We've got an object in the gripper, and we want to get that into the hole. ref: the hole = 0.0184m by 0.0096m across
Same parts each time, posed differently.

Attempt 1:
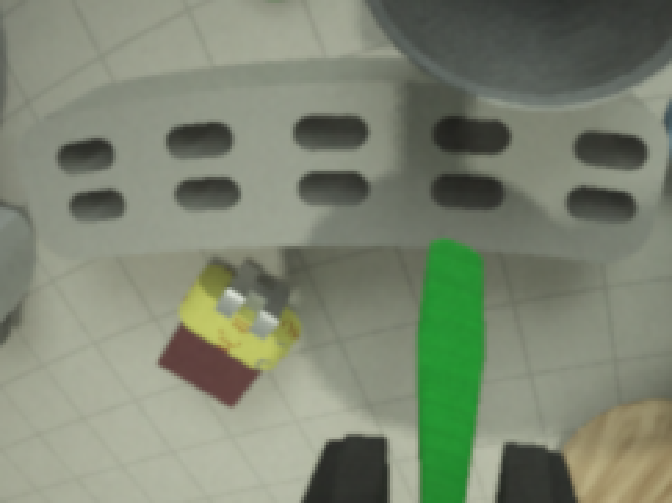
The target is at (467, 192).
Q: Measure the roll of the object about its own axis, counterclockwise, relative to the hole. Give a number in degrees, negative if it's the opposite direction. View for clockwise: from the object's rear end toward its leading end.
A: -19

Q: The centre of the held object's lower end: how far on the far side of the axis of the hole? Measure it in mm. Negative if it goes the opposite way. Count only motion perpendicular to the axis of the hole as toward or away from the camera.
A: 7.0

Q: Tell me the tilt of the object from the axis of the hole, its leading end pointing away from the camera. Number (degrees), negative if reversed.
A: 0

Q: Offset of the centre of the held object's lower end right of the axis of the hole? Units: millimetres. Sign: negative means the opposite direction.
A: -2.0

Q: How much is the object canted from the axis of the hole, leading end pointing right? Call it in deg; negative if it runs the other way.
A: 0

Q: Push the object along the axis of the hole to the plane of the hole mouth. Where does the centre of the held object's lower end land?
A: (458, 217)

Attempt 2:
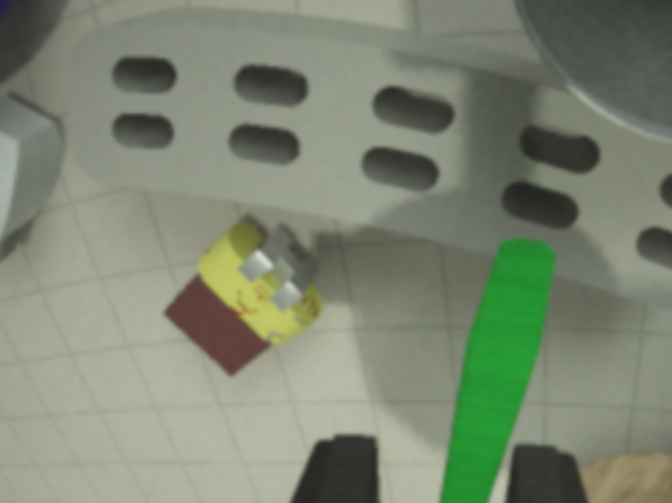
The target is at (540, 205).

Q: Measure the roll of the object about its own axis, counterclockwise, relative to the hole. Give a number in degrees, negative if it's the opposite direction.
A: 10

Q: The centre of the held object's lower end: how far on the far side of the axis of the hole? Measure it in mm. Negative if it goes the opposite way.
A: 6.5

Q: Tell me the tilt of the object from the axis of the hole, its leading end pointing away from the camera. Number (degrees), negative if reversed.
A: -3

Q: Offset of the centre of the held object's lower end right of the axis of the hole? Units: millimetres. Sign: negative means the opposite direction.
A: -2.0

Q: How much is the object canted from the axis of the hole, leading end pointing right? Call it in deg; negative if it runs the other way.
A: 5

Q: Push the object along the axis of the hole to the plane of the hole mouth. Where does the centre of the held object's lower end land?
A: (530, 230)

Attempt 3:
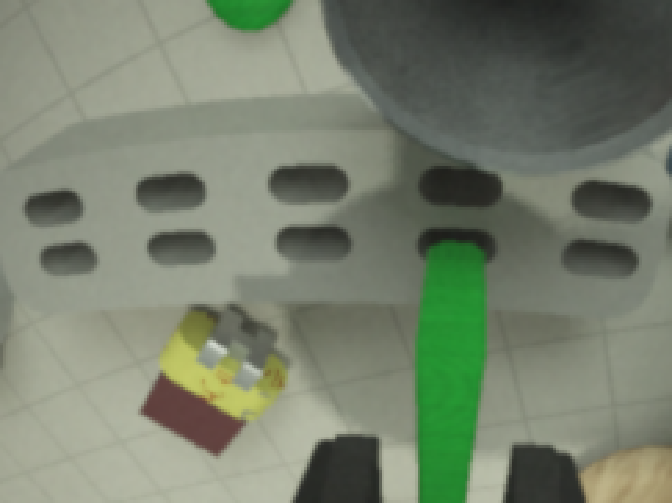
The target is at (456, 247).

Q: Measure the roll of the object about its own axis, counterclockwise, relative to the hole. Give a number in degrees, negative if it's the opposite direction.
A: 0

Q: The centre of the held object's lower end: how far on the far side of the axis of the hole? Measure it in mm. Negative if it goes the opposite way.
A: 0.0

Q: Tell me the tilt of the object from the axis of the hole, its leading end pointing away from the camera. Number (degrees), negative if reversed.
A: 0

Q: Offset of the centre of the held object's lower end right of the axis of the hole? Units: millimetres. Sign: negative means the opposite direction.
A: 0.0

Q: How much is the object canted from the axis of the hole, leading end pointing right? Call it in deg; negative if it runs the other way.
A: 0

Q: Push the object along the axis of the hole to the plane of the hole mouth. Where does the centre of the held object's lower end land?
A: (456, 247)

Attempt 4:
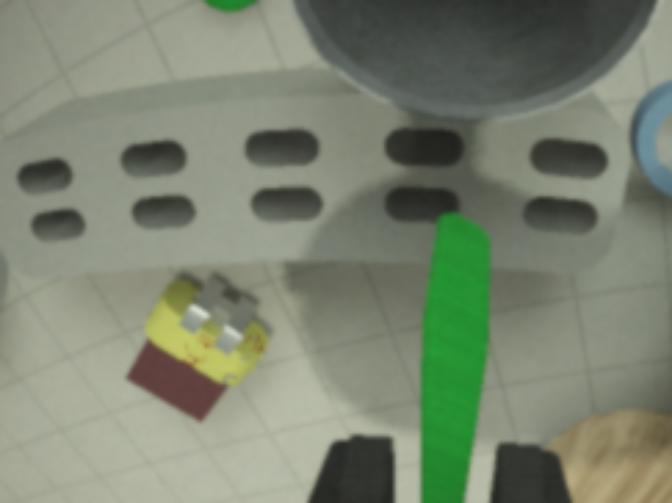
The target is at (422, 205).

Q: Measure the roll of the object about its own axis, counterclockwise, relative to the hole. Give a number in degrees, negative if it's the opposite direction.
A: -28

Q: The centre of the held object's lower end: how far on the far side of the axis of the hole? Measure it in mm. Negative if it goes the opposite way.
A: -2.0

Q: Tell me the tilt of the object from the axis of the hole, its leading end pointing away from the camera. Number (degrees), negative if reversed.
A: -5

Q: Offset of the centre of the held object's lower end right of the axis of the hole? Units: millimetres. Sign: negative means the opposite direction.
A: 10.2

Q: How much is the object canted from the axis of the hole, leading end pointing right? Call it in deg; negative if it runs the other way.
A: 1

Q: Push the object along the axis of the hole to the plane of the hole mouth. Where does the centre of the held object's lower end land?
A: (465, 202)

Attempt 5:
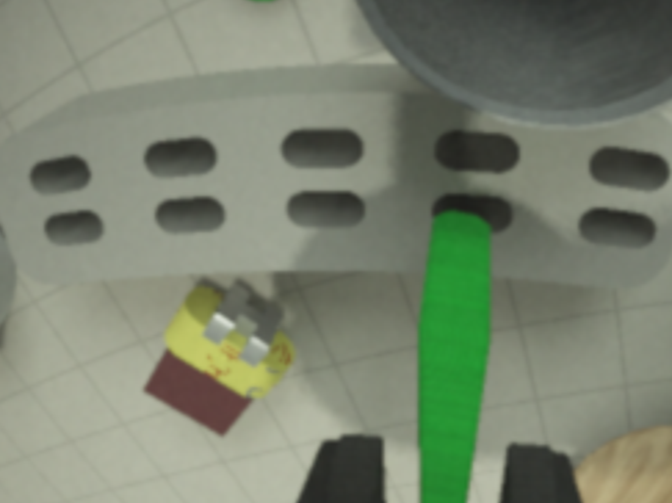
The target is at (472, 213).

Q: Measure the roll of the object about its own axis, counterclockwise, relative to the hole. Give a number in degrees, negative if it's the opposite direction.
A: -9

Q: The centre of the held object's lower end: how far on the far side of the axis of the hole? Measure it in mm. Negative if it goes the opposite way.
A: -0.1

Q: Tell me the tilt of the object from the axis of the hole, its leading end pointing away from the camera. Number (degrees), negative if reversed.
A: -6

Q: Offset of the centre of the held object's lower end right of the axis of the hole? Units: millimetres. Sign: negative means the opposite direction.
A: -2.2

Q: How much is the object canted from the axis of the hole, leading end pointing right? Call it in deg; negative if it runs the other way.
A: 1

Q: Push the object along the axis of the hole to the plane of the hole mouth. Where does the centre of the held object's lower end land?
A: (462, 212)

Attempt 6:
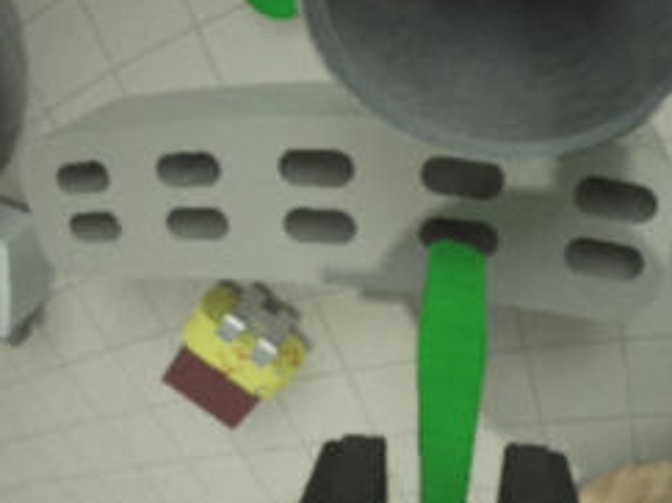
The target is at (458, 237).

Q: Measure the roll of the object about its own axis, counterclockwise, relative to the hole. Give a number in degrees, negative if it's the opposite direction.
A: -15

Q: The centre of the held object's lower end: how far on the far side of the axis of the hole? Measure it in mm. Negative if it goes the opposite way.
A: 1.9

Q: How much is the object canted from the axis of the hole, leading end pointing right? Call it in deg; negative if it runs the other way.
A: -8

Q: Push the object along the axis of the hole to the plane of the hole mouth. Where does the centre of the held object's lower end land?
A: (458, 245)

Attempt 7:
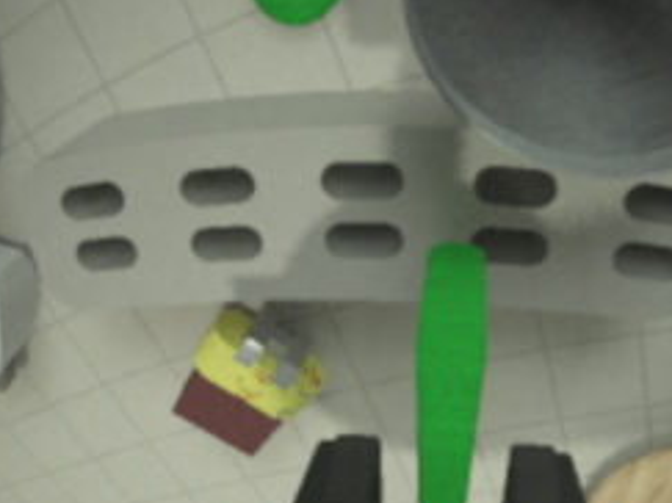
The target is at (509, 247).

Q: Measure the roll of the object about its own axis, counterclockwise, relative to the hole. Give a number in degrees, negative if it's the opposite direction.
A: -1

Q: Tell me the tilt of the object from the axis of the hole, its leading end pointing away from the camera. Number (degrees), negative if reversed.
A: 0

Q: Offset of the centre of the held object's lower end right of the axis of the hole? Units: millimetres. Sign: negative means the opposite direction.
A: -11.9

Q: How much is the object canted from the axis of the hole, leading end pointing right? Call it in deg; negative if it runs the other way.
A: 0

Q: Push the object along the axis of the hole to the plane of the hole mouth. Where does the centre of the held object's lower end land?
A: (457, 246)
